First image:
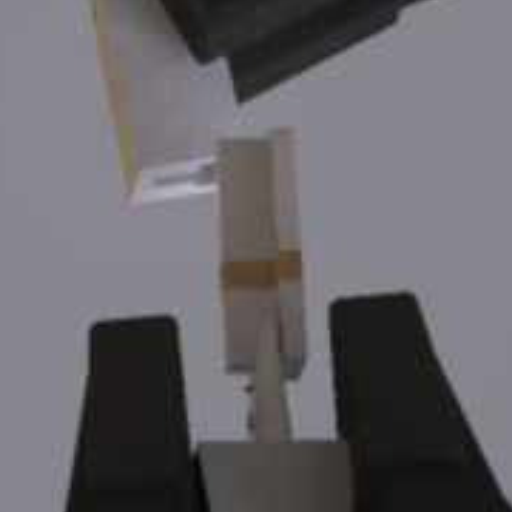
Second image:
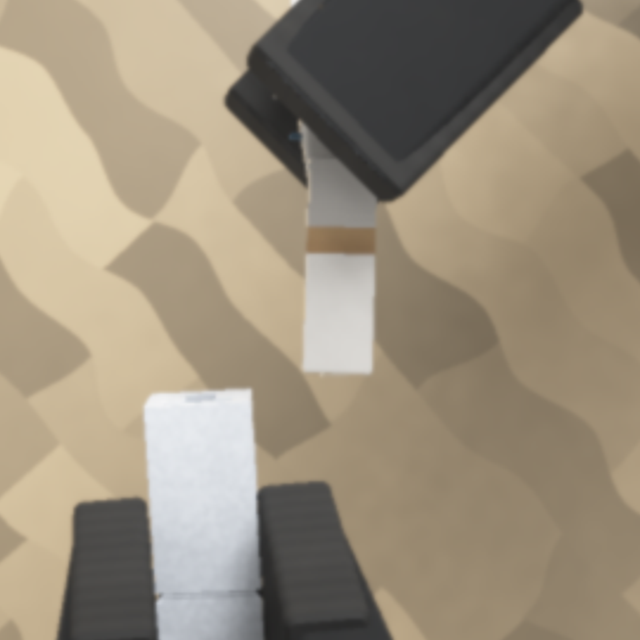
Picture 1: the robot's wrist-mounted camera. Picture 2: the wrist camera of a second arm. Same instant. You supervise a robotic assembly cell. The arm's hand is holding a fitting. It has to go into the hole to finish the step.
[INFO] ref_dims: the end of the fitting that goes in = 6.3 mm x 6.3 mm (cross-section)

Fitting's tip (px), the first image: [252, 143]
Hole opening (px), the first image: [187, 178]
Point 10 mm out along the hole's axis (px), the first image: [210, 282]
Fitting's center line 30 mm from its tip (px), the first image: [271, 491]
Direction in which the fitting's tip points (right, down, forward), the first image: [-0.03, -0.90, 0.43]
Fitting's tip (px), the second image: [335, 375]
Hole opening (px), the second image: [199, 397]
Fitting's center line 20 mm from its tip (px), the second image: [341, 166]
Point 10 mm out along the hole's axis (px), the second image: [193, 295]
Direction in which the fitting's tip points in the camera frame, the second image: [-0.04, 1.00, -0.08]
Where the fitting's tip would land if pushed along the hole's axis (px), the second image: [336, 395]
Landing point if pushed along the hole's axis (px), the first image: [247, 122]

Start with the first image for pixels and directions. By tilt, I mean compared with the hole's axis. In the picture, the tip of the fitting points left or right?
right

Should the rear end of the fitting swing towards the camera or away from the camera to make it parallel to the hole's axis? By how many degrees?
Away, 7°

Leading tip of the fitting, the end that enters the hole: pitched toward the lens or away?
Away

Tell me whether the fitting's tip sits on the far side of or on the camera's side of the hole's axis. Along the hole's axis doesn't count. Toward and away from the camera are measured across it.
Camera's side

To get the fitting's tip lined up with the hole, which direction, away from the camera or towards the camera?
Away

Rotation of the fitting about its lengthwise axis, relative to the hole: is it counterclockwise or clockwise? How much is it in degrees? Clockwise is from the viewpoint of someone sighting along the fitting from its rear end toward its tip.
Counterclockwise, 2°

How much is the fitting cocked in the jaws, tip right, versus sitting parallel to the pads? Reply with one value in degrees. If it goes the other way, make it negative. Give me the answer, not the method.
3

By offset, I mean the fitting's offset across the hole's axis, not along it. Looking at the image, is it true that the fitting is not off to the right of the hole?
No

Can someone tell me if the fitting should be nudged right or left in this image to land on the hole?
It should be nudged left.
